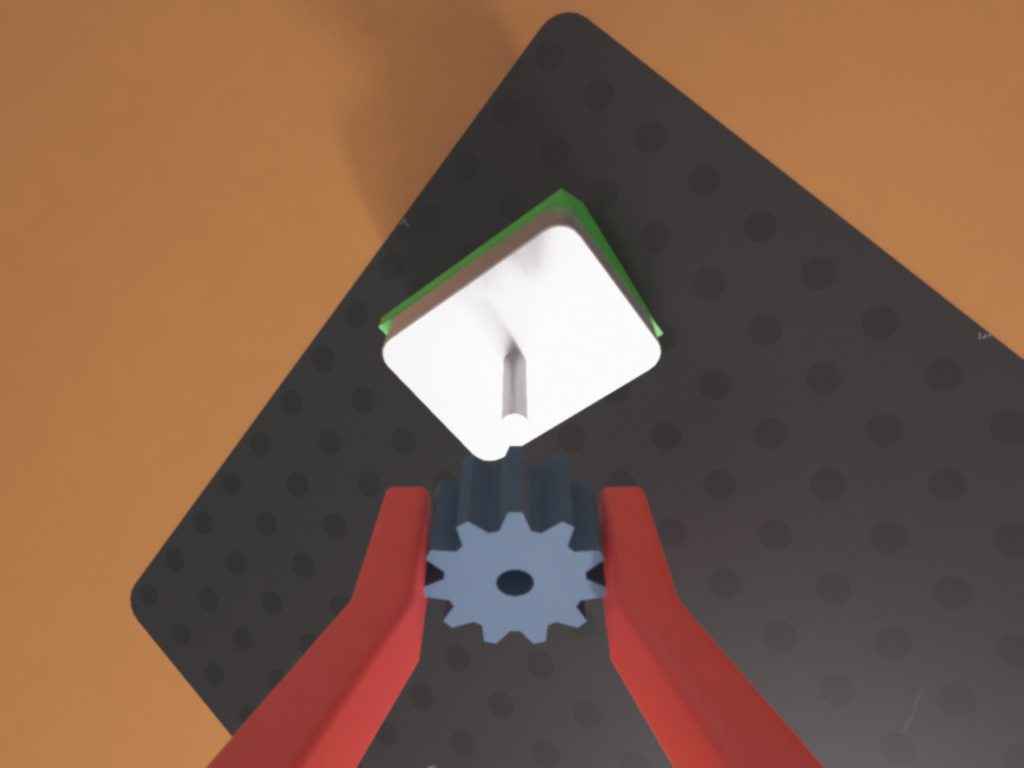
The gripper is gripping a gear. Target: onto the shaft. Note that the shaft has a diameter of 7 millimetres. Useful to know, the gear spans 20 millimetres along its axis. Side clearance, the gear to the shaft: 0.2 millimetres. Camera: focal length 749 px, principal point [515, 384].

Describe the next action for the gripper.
It's lined up and straight, so slide it straight on.
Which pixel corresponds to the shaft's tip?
[514, 426]
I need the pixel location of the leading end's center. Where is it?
[515, 511]
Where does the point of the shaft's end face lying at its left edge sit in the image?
[500, 426]
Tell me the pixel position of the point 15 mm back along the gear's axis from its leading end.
[515, 562]
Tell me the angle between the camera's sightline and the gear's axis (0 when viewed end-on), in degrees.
42
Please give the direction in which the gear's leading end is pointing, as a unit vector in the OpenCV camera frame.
[0.00, -0.53, 0.85]
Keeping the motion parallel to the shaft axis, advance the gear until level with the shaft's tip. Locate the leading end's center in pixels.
[515, 425]
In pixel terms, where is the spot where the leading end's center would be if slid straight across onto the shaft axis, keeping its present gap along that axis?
[514, 511]
